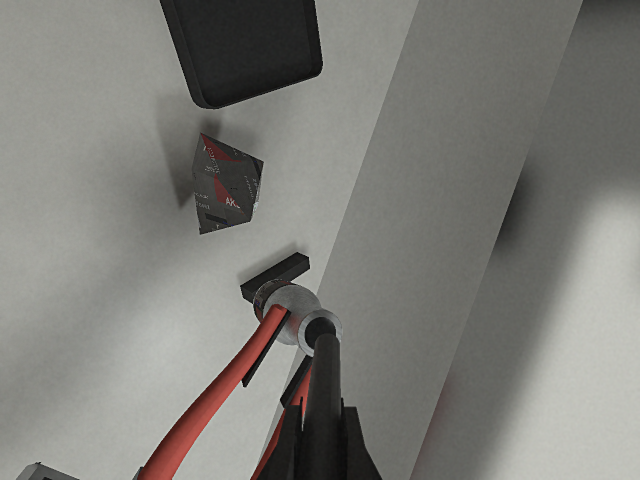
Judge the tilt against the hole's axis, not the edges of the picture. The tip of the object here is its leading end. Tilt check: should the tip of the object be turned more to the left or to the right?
left
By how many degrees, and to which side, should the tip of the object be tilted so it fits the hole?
21° to the left
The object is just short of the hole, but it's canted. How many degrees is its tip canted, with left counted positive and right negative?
-21°
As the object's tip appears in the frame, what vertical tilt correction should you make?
Tip tilted down
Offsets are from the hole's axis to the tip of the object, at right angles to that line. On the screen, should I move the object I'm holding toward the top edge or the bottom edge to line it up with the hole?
top
